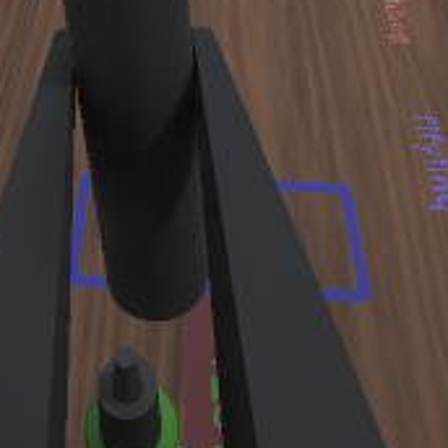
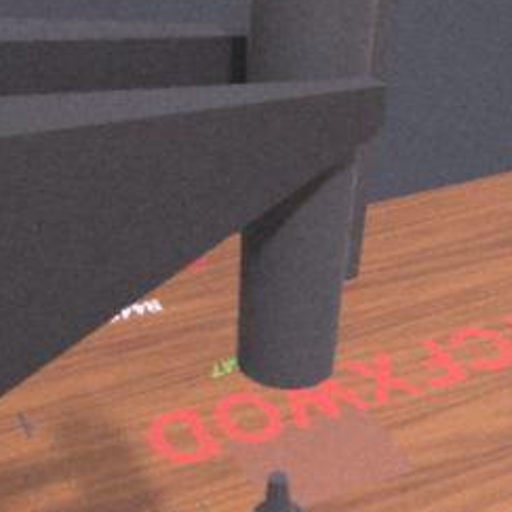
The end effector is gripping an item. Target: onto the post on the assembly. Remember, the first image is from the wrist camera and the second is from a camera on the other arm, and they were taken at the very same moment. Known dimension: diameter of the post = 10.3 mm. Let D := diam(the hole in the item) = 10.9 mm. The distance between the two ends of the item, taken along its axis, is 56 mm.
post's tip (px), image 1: [125, 356]
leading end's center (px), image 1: [157, 273]
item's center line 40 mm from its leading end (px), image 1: [129, 26]
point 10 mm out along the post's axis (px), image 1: [122, 320]
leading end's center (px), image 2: [285, 365]
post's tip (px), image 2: [277, 477]
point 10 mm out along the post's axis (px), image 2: [278, 427]
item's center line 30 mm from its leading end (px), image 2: [303, 124]
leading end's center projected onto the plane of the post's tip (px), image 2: [283, 500]
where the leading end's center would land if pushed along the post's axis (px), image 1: [160, 369]

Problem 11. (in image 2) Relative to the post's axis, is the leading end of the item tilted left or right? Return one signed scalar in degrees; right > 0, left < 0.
-3

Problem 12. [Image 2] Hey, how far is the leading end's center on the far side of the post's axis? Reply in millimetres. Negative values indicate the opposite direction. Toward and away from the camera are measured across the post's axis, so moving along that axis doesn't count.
-5.4

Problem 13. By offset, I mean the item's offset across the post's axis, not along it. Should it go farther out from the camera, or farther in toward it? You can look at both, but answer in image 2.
Farther out from the camera, 5.4 mm.

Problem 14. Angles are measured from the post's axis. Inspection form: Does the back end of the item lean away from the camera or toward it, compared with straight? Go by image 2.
The back end leans 6° away from the camera.

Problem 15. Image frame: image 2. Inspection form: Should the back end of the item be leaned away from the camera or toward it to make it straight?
The back end should be leaned 6° toward the camera.

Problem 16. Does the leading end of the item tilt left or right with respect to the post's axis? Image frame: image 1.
right
